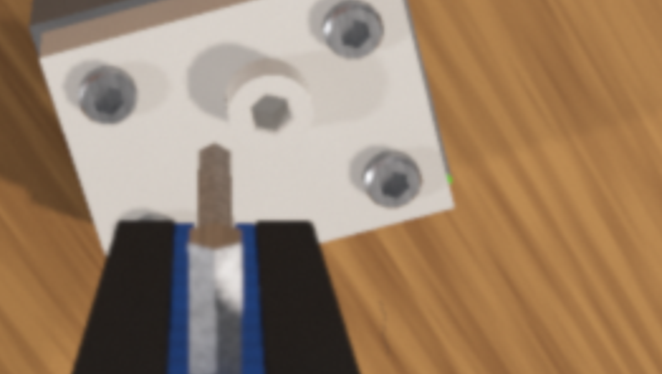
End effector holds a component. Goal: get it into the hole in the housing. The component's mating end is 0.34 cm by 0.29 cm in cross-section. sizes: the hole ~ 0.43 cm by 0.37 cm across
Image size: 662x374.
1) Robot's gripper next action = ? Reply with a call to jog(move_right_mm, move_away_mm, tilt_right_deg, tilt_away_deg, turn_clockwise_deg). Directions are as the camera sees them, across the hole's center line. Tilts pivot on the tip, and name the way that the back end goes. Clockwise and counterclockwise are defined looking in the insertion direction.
jog(6.0, 3.8, 3, 5, -15)
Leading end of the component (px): [214, 158]
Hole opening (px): [270, 113]
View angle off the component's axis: 24 degrees
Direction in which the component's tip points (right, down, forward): [0.04, -0.24, 0.97]
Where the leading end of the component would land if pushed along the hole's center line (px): [204, 90]
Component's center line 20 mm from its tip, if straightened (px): [233, 286]
